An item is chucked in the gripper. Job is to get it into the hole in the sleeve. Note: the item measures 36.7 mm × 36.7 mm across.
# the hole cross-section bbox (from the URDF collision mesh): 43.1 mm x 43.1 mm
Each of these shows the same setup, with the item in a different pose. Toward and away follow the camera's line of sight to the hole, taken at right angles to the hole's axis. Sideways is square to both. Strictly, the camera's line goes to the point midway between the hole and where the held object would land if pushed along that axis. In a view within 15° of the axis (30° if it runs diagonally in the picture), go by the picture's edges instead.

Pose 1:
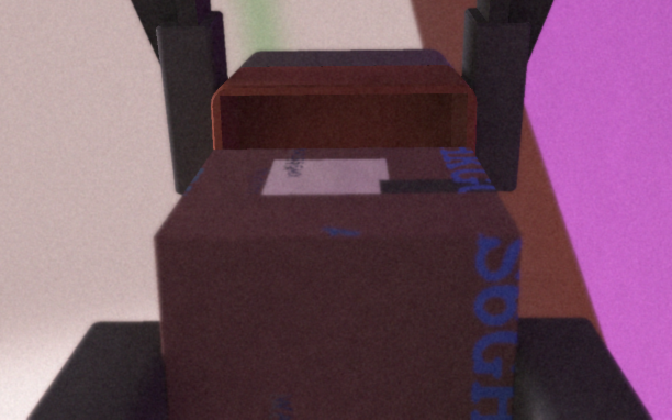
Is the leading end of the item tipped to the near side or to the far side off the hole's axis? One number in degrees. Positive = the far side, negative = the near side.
0

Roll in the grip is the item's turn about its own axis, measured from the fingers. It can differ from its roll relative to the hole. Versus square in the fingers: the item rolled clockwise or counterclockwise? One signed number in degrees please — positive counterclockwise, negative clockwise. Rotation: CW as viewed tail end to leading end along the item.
0

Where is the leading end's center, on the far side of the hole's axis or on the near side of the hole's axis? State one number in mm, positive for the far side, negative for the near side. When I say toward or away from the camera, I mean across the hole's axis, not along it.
0.0

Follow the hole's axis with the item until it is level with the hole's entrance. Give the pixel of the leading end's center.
(345, 211)

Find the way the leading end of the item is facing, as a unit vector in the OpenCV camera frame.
[0.00, -0.21, 0.98]

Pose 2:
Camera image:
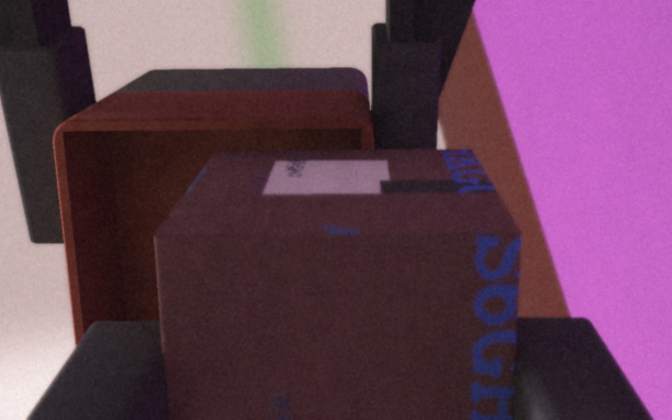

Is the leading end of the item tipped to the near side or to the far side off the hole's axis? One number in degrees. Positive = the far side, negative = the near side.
1

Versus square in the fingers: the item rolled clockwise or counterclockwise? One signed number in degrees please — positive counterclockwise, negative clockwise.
0

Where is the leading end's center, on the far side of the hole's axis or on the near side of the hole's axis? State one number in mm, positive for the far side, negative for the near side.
-4.5

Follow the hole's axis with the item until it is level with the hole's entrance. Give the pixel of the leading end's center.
(345, 266)

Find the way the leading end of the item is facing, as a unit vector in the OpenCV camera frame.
[0.01, -0.20, 0.98]

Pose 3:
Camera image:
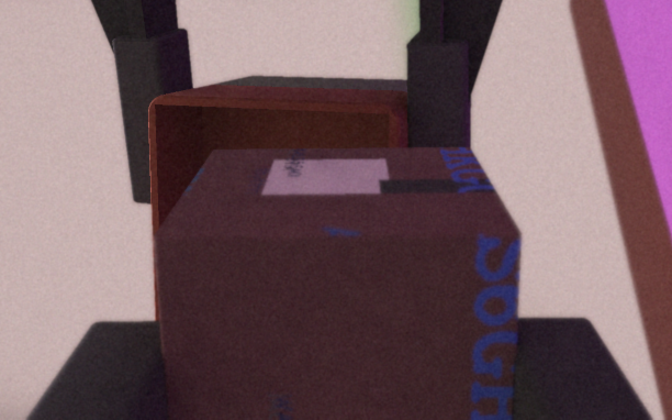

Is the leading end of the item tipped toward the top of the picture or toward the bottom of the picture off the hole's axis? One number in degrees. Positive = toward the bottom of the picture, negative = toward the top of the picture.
-6

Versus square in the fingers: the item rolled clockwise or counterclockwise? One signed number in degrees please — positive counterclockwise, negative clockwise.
0

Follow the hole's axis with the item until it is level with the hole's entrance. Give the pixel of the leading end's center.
(364, 236)

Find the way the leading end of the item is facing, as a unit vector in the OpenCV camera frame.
[0.00, -0.21, 0.98]

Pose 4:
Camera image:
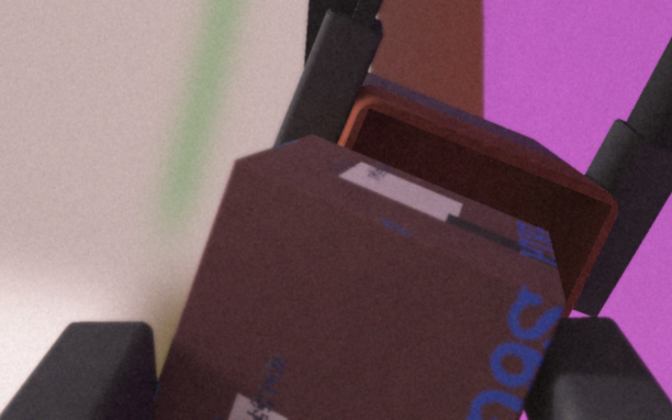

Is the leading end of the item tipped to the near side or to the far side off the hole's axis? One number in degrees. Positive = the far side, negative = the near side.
10

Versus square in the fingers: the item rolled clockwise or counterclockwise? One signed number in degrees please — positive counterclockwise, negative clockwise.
-21

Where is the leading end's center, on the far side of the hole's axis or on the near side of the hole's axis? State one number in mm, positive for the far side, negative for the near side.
-4.3

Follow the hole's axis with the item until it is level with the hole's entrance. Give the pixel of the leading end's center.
(378, 266)

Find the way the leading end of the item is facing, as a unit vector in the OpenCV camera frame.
[0.23, -0.03, 0.97]

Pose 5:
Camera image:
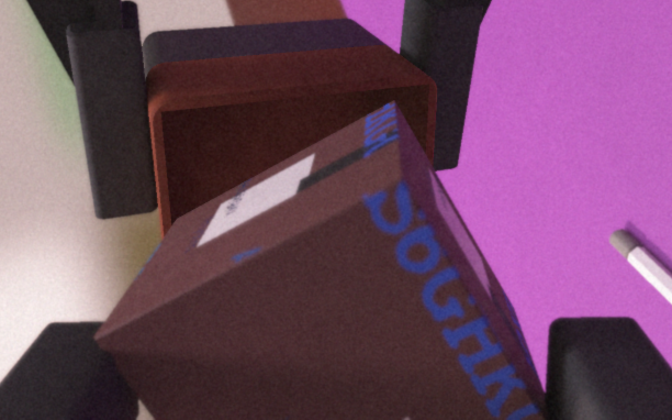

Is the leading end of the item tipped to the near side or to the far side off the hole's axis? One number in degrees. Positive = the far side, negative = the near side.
15

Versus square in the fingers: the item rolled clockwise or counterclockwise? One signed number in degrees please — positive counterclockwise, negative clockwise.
29

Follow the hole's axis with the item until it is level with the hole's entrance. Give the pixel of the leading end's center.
(320, 213)

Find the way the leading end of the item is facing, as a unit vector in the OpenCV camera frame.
[0.04, -0.23, 0.97]

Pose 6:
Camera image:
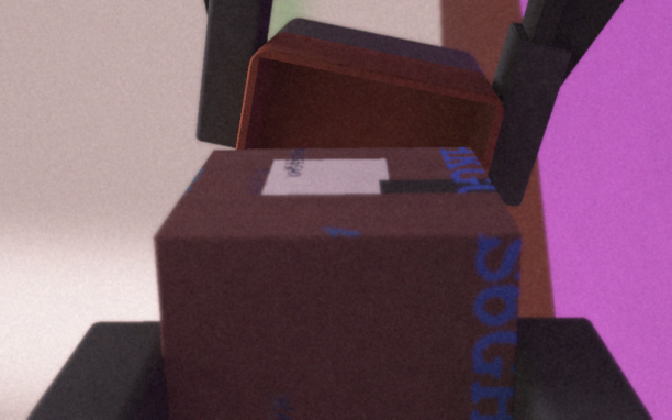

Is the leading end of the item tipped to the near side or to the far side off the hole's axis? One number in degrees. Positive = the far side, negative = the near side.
3

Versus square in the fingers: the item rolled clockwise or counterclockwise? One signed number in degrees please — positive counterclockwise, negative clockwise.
0

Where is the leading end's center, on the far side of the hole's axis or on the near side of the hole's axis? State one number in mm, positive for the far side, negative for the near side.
1.2

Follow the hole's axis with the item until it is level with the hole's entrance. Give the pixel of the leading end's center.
(353, 197)

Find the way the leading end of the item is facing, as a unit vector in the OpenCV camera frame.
[0.00, -0.21, 0.98]
